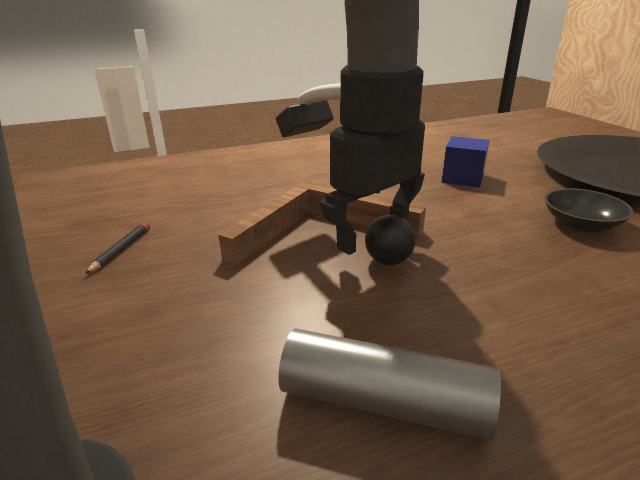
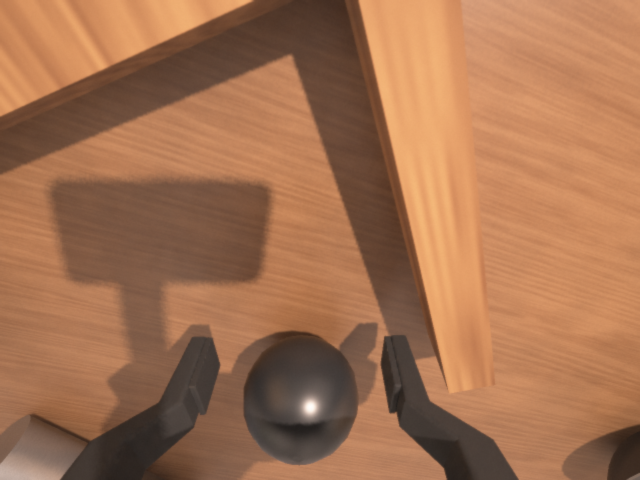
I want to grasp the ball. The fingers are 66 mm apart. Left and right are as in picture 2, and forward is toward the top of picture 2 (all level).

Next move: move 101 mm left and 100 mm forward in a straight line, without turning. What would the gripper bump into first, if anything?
The L-shaped block
